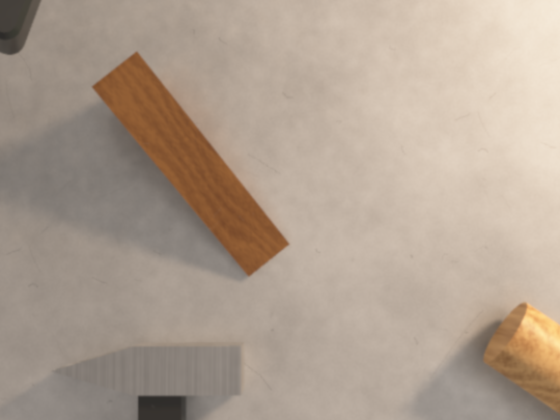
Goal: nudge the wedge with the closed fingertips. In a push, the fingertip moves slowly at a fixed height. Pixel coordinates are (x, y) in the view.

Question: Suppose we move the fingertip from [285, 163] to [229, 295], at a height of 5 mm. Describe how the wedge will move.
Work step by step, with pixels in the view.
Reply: In the view, it goes mostly down.
The center of mass is at [176, 145]. Projected to the push's height, it's at [179, 148].
The push's line passes right of the center of mass.
Pushing down, right of the center of mass, turns it clockwise.
Answer: It slides, and turns clockwise by about 30° (seen from above).
